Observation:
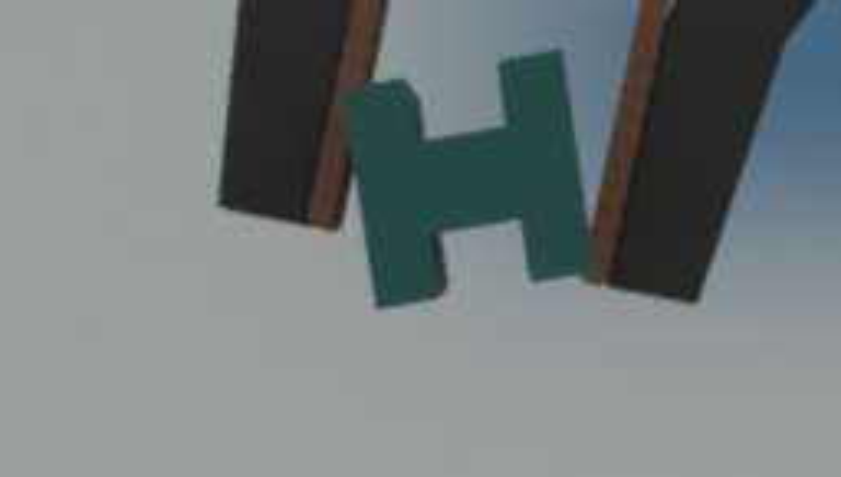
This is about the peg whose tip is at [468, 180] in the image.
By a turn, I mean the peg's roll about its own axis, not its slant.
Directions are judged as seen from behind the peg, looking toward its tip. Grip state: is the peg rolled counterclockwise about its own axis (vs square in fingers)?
No
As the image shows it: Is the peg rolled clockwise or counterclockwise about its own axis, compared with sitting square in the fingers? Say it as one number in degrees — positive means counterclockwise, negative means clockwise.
21
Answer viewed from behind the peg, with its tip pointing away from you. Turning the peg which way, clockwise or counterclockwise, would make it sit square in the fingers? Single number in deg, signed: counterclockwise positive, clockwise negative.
21
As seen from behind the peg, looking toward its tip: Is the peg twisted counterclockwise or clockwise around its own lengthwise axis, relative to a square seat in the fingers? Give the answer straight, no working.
Clockwise
